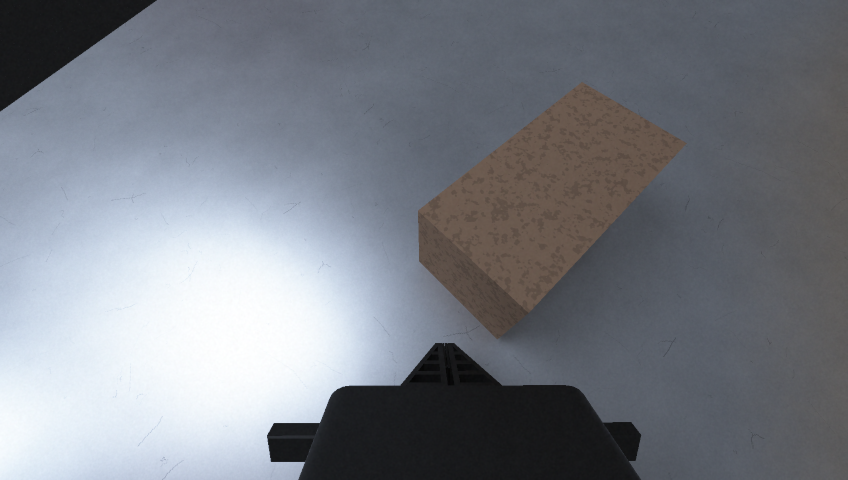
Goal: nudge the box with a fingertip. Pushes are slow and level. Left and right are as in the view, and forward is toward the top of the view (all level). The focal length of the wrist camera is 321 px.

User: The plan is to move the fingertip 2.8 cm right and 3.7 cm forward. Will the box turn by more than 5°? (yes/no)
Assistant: no
